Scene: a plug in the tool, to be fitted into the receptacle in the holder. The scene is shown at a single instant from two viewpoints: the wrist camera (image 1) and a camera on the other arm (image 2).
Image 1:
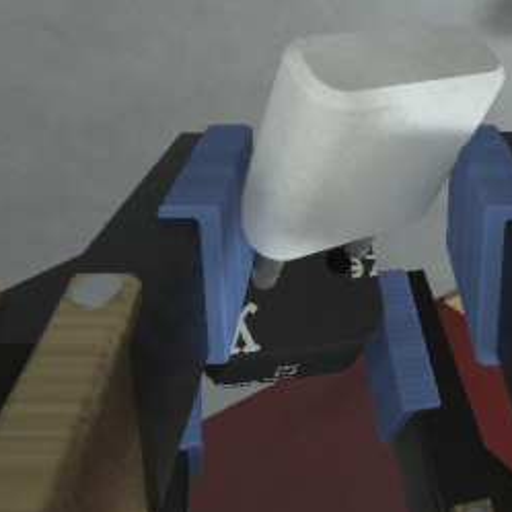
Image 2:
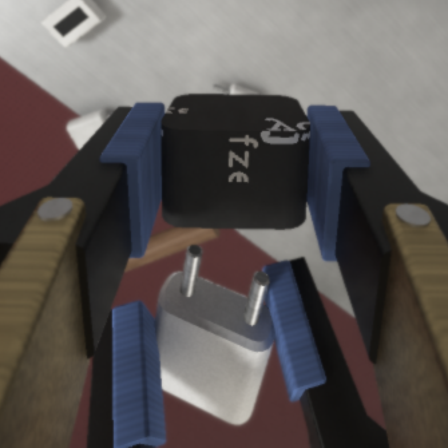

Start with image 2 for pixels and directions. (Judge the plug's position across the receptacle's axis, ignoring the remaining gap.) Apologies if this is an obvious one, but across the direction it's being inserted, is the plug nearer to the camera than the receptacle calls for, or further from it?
nearer
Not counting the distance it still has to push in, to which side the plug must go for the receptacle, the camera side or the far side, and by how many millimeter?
To the far side, 6.0 mm.
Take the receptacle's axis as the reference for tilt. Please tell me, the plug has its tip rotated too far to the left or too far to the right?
Too far to the right.
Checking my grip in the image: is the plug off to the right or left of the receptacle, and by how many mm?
Left, 0.7 mm
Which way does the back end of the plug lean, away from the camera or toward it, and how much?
Away from the camera, 11 degrees.
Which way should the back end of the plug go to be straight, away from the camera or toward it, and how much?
Toward the camera, 11 degrees.
